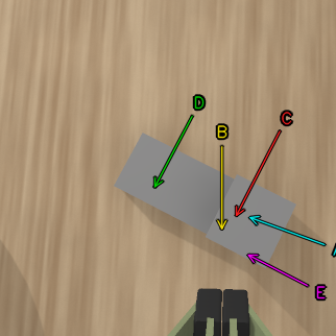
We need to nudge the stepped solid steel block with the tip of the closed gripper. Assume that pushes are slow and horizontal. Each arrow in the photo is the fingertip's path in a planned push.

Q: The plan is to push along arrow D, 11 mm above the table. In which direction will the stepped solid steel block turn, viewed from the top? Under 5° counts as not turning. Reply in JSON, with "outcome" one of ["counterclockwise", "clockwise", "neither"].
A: {"outcome": "counterclockwise"}

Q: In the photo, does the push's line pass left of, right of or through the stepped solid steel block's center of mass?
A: Left of it

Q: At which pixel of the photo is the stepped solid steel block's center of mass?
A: (222, 206)

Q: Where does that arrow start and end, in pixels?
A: From (192, 116) to (154, 186)
